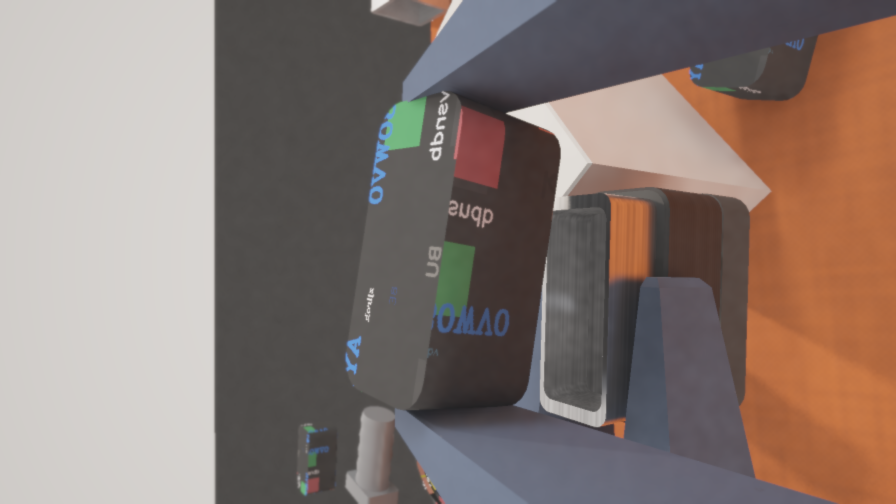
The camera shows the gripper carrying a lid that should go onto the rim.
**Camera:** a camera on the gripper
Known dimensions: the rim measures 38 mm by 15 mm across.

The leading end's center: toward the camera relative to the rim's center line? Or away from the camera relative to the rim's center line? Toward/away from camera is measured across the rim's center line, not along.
away

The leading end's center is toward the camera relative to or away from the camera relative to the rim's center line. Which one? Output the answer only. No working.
away

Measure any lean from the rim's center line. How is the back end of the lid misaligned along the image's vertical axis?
Tilted up

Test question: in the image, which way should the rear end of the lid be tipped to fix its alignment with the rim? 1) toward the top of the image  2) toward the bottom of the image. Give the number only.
2

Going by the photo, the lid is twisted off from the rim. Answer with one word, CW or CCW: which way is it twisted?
CW

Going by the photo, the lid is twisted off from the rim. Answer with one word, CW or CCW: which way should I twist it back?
CCW

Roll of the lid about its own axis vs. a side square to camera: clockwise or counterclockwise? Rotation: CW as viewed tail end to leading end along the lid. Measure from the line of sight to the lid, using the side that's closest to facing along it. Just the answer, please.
counterclockwise

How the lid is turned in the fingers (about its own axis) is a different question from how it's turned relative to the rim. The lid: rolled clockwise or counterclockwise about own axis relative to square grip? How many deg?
3.0° clockwise

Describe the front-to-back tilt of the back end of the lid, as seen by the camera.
Leaning toward the camera

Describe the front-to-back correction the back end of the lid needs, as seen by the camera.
Leaning away from the camera

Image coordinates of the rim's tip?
[573, 307]

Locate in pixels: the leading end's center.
[499, 264]

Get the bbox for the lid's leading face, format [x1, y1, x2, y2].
[441, 126, 566, 414]

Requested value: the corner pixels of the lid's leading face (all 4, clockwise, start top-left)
[477, 138], [566, 126], [525, 414], [441, 381]

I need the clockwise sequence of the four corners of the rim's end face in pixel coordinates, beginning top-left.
[544, 198], [611, 191], [605, 430], [539, 408]

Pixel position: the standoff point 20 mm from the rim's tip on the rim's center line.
[480, 311]

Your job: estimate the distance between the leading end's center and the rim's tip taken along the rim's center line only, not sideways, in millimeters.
12.5

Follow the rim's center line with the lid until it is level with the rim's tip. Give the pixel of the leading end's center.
[553, 264]

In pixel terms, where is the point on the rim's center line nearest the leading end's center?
[517, 309]
